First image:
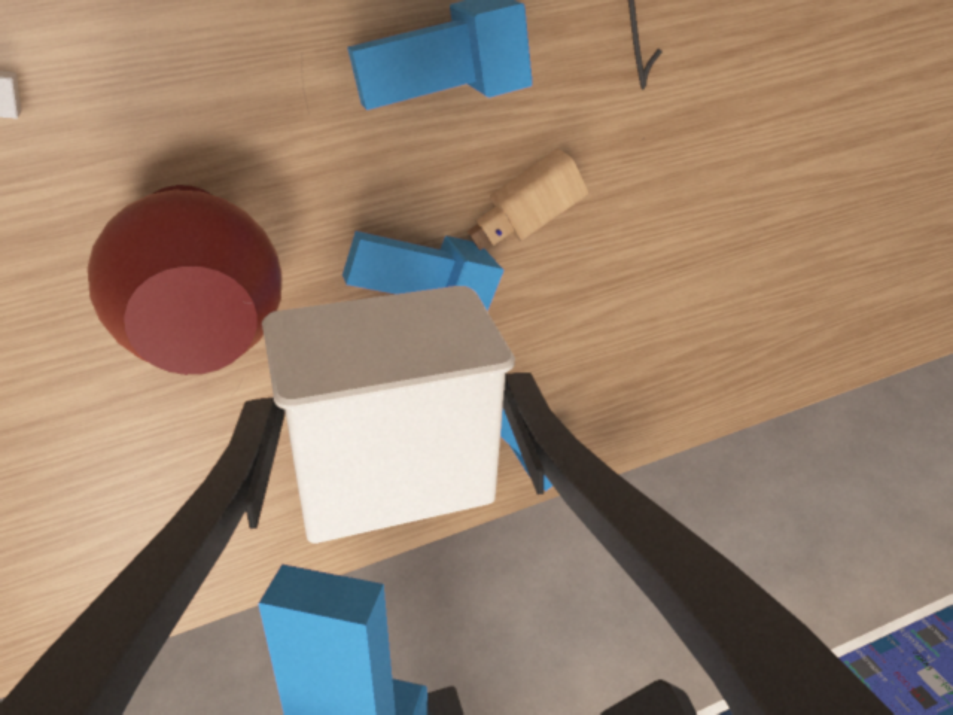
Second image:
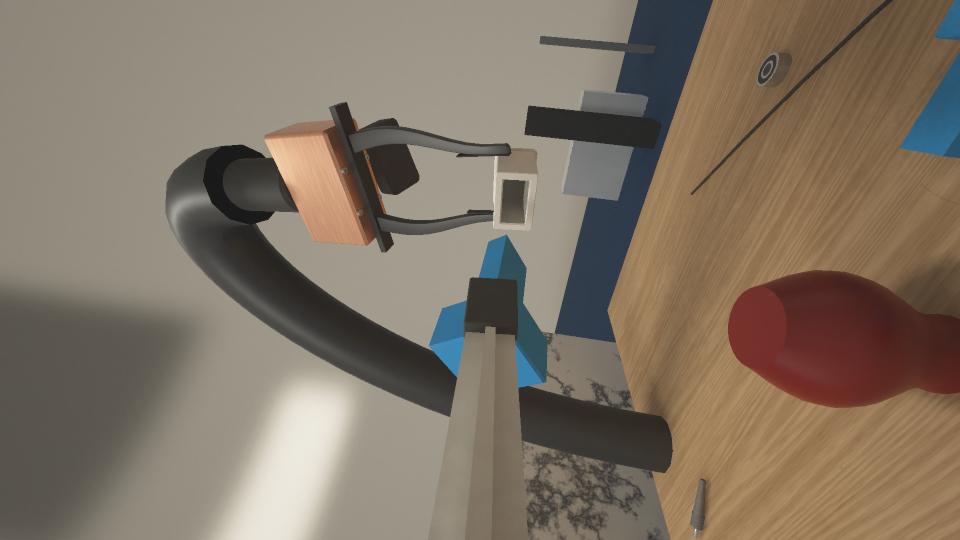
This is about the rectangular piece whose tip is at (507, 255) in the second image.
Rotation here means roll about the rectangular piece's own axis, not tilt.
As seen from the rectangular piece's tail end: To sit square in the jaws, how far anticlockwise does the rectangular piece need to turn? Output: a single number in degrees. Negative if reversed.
-31.4
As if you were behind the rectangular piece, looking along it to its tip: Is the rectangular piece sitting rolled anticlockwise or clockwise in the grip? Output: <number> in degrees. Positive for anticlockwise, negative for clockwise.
31.4
